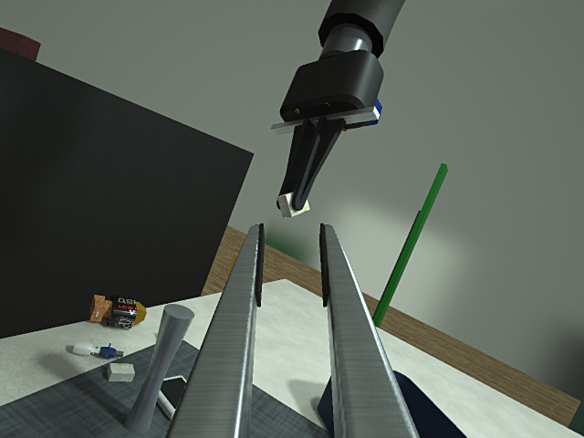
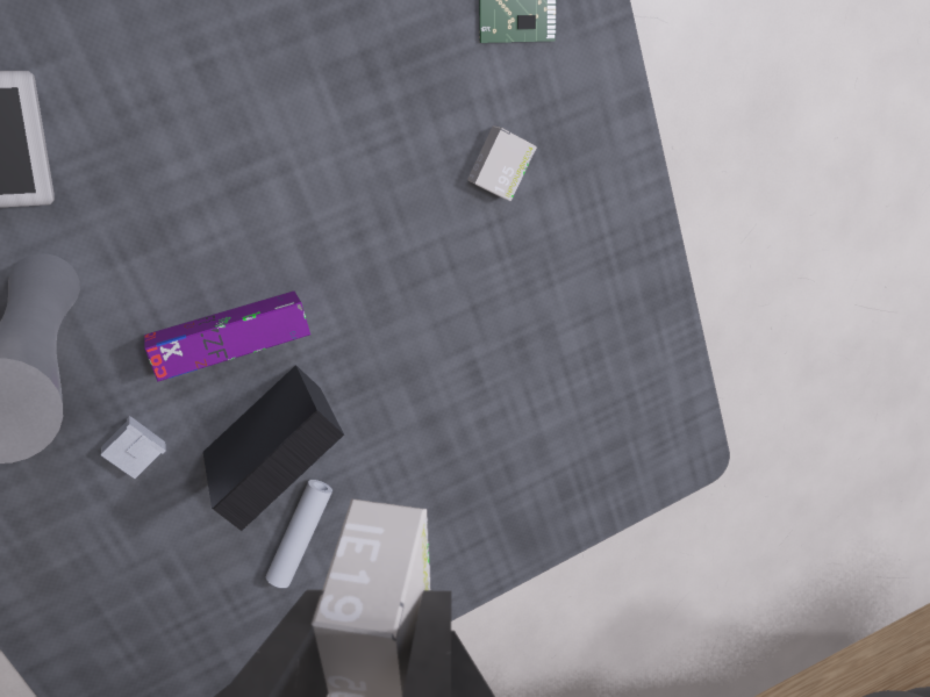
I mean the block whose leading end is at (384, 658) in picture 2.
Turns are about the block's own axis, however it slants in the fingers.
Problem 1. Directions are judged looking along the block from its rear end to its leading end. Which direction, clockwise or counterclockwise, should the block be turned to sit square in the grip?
counterclockwise
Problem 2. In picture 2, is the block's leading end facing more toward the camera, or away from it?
away
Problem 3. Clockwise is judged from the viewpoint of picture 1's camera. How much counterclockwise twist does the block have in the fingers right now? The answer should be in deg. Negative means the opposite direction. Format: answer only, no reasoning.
9
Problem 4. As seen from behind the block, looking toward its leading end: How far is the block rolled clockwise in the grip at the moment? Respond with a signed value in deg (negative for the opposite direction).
9
